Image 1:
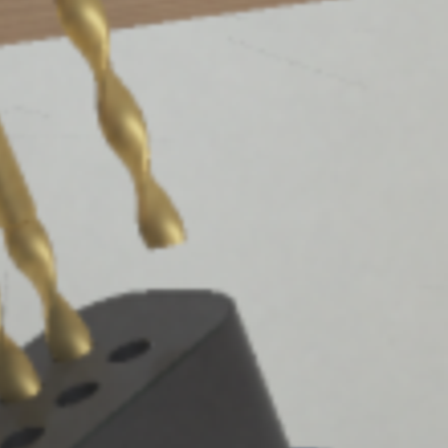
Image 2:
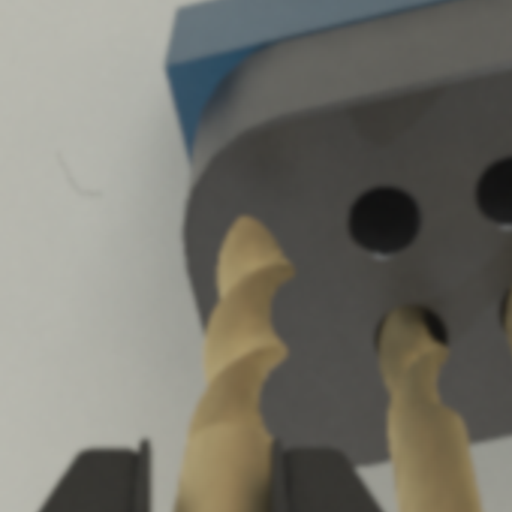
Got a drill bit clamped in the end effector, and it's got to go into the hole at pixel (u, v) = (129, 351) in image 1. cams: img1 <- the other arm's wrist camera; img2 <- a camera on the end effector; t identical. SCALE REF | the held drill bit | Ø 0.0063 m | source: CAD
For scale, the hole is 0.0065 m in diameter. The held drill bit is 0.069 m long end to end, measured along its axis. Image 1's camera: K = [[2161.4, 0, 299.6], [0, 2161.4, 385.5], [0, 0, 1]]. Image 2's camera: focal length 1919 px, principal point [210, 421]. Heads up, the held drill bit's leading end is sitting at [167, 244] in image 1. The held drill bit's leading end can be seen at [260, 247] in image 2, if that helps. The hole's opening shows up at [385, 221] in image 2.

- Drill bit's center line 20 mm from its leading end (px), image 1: [117, 112]
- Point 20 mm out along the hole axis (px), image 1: [77, 224]
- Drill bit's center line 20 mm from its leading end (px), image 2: [246, 346]
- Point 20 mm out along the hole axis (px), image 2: [397, 302]
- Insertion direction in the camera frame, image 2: [0.03, -0.41, 0.91]
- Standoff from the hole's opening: 11.3 mm
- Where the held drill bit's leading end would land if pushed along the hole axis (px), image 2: [261, 205]
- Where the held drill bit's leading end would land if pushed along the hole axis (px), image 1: [194, 314]
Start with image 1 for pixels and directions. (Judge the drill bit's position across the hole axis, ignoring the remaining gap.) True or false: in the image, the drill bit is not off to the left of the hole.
True
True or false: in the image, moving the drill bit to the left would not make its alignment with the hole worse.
True
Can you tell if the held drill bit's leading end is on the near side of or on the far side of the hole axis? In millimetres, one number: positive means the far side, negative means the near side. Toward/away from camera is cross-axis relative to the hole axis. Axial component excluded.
3.8
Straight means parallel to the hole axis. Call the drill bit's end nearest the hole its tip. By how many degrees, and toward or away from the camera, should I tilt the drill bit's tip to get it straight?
3 degrees, away from the camera.
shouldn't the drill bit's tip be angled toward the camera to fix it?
no
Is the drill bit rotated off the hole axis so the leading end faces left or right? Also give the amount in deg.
1 degree left
